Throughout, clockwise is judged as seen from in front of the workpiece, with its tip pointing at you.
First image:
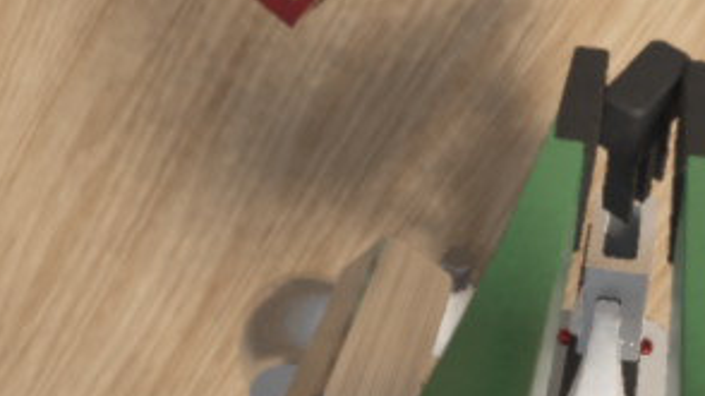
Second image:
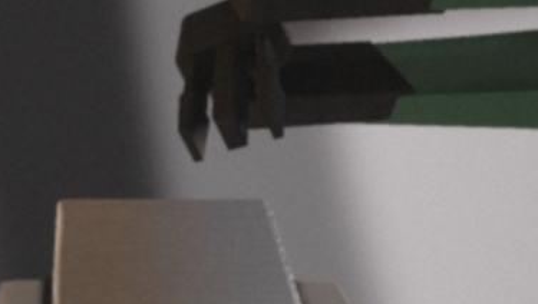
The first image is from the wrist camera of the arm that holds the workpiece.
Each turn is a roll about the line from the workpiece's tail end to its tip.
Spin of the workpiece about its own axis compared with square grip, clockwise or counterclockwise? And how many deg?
Counterclockwise, 29 degrees
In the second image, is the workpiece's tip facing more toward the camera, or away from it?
Toward
